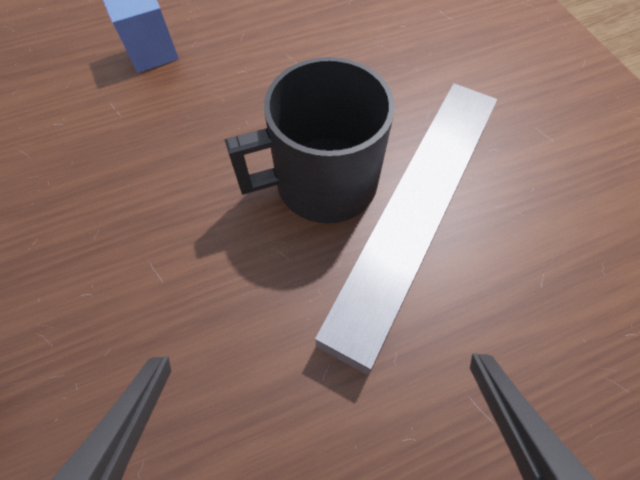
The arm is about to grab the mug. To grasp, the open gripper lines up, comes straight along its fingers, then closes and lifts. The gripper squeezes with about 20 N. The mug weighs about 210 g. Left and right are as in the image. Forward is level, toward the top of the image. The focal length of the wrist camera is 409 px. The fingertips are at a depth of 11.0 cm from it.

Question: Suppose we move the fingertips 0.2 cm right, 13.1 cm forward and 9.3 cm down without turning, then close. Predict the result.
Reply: A finger catches its edge, and pushes it aside.

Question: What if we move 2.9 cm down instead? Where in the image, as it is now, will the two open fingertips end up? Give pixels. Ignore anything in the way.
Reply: (198, 377) and (442, 375)

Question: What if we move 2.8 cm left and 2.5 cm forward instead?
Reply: (88, 277) and (361, 275)

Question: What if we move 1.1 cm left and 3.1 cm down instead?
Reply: (168, 378) and (407, 376)

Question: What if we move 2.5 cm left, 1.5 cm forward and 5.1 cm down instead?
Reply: (155, 345) and (358, 343)

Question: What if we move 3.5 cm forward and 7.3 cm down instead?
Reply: (234, 313) and (407, 311)

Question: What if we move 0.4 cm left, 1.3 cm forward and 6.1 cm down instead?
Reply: (213, 354) and (406, 353)

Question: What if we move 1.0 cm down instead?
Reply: (181, 368) and (459, 366)
